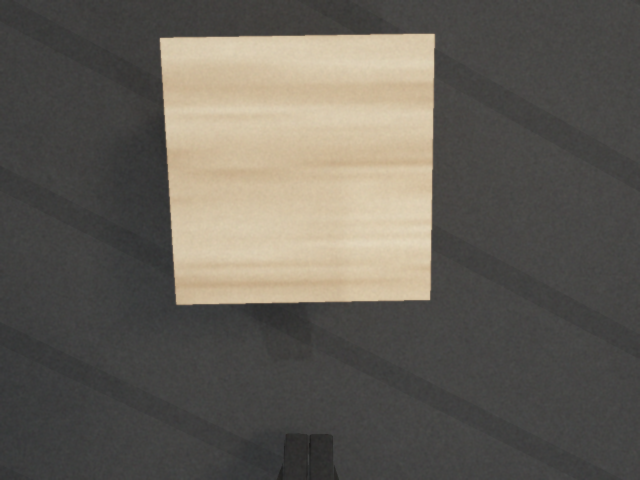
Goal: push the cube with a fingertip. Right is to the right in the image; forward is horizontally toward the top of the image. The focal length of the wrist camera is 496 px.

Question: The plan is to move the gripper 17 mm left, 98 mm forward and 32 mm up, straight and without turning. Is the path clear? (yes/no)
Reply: no
